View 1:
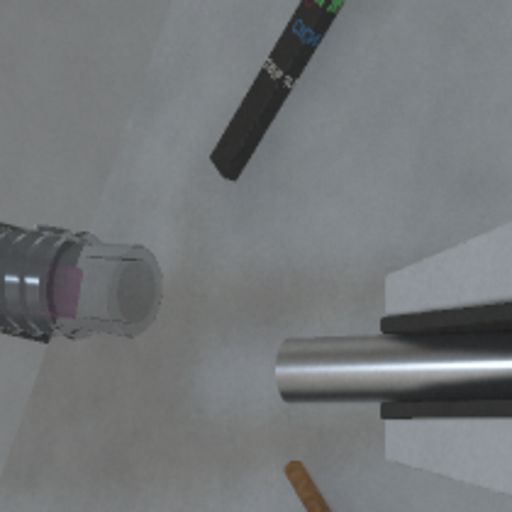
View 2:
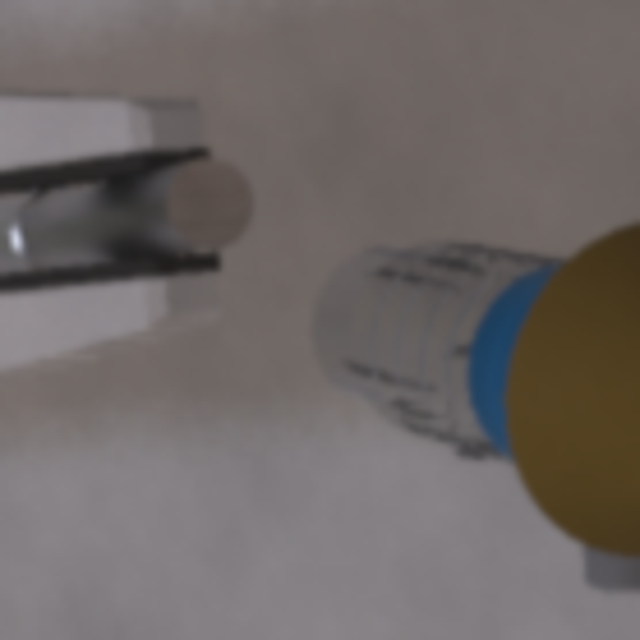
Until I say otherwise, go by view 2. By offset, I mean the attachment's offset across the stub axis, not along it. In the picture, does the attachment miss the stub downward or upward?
It misses downward in the picture.

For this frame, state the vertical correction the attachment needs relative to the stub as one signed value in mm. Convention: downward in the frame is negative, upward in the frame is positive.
+12.6 mm

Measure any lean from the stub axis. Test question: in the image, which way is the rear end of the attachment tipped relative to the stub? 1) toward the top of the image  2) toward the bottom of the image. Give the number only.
2

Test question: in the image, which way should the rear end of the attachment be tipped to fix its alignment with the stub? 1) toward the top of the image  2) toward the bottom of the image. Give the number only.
1

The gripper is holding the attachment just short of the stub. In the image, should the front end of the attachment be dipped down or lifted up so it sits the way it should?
down

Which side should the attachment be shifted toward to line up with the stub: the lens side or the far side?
the lens side

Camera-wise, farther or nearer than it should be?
Farther

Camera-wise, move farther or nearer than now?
Nearer

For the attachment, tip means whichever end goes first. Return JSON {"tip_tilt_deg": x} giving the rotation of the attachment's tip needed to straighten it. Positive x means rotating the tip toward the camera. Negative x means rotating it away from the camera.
{"tip_tilt_deg": -5}

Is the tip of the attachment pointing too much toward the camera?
Yes
